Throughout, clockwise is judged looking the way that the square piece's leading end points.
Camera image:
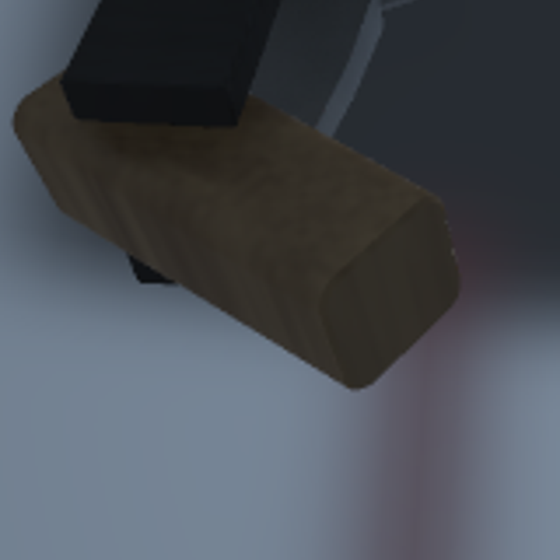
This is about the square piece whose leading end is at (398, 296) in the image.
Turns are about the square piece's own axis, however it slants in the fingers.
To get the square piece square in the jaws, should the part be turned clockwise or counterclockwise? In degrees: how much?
5° counterclockwise
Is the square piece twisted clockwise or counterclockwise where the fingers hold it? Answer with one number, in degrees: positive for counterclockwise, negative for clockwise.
-5
